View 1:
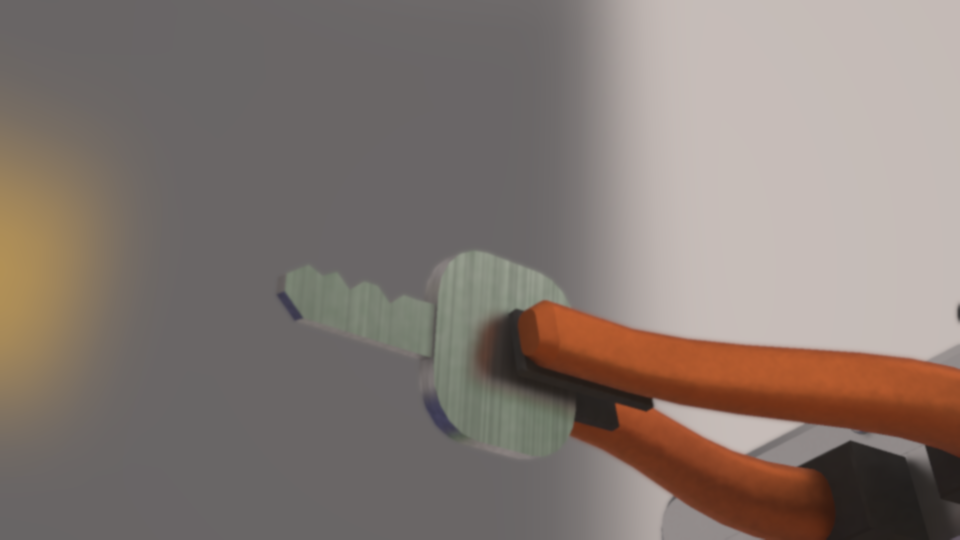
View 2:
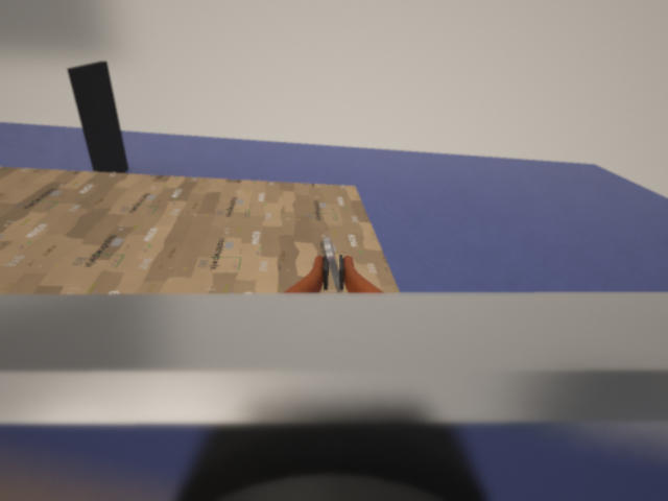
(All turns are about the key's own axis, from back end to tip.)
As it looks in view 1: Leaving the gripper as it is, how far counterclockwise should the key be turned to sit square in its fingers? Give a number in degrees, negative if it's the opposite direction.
15
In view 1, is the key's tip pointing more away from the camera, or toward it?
Toward
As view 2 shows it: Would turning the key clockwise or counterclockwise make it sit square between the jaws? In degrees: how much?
15° clockwise
